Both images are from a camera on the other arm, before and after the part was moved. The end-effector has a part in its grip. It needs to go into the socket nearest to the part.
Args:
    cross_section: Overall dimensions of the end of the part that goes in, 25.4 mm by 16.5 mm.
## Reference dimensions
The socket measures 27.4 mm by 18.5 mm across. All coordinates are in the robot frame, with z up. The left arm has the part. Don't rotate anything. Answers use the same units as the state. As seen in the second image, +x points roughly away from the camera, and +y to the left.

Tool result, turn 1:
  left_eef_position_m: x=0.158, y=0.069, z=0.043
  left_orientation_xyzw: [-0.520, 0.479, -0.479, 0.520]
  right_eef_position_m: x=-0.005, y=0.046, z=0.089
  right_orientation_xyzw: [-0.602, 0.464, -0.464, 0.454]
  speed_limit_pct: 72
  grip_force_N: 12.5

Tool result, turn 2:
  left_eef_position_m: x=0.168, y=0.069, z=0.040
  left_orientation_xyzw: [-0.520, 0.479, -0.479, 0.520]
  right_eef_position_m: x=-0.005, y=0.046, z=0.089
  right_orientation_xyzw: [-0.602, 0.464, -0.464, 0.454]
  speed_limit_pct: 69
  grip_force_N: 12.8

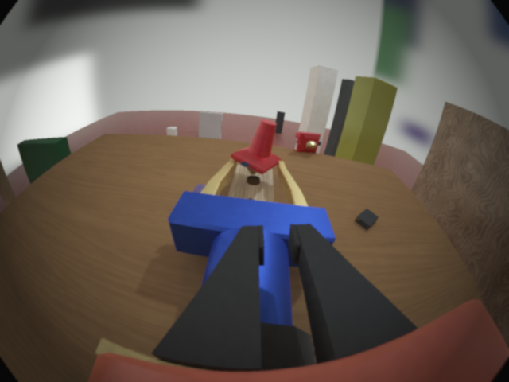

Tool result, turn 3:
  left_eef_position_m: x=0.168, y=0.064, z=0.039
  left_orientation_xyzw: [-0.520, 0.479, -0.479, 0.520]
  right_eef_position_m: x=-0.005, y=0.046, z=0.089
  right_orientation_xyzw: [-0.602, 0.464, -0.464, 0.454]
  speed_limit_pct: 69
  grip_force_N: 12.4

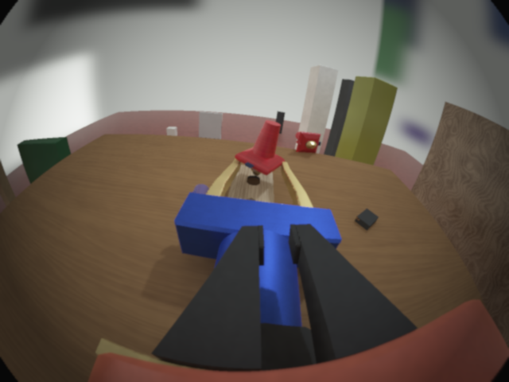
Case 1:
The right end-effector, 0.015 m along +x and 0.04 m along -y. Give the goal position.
x=0.010, y=0.006, z=0.089

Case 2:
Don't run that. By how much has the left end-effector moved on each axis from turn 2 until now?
x=0.000, y=-0.005, z=-0.001

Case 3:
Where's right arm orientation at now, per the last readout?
[-0.602, 0.464, -0.464, 0.454]

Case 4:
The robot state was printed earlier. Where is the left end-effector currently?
x=0.168, y=0.064, z=0.039
